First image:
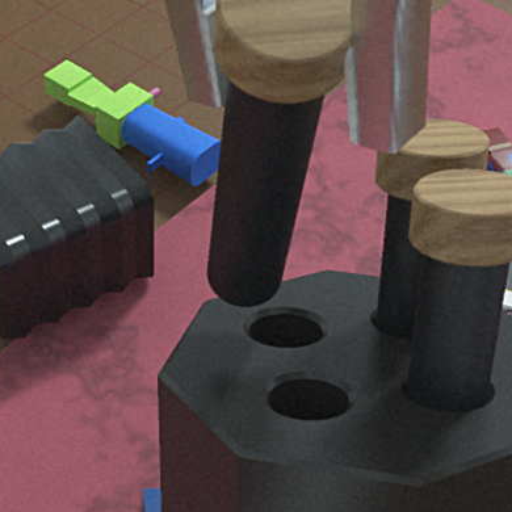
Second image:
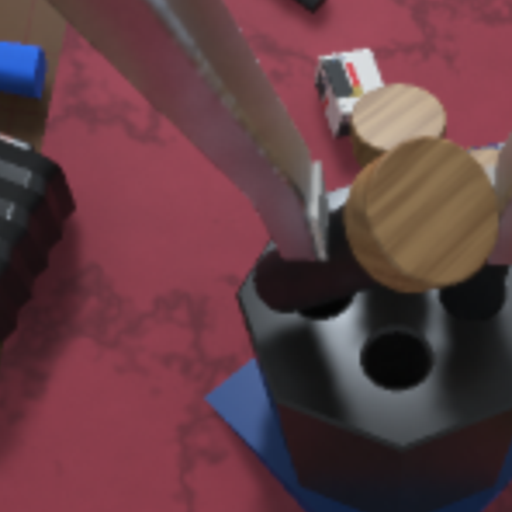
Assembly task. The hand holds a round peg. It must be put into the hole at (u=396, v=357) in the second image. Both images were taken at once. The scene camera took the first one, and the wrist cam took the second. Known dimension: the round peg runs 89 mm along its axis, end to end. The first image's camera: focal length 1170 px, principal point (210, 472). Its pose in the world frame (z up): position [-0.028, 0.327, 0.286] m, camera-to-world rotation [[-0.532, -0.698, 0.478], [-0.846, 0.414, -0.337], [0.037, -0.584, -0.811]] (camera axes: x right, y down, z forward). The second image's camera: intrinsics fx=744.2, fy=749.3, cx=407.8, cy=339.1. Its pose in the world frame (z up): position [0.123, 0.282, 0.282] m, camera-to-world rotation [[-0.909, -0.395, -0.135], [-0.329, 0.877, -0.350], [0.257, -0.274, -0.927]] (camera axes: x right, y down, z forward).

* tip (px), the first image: (244, 273)
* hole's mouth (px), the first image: (308, 395)
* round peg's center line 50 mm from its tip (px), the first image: (266, 145)
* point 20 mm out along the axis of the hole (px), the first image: (313, 314)
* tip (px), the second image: (285, 280)
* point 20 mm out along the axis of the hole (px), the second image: (398, 320)
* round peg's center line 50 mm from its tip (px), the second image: (351, 250)
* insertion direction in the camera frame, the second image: [-0.03, 0.50, 0.87]
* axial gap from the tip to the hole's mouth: 14 mm
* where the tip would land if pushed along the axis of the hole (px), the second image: (291, 308)
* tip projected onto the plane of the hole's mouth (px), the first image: (243, 326)

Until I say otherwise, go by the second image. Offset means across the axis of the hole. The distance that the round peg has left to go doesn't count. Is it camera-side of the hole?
No.

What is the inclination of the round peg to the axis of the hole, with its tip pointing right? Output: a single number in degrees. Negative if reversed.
-20

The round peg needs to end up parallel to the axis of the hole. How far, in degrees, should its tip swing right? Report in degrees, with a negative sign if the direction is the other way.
20

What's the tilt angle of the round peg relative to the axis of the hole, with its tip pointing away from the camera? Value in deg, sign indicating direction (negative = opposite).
28

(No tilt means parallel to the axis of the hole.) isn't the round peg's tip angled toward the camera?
no
